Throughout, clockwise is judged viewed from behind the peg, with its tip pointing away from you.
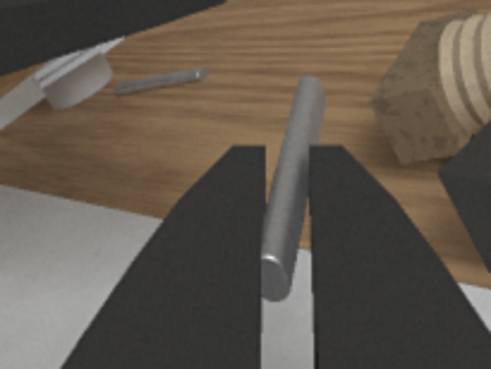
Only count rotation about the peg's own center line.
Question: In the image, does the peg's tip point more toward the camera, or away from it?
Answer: Away
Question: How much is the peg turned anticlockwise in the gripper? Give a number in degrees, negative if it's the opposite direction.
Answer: 19
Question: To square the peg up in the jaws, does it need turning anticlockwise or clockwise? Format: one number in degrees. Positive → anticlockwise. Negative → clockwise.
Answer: -19
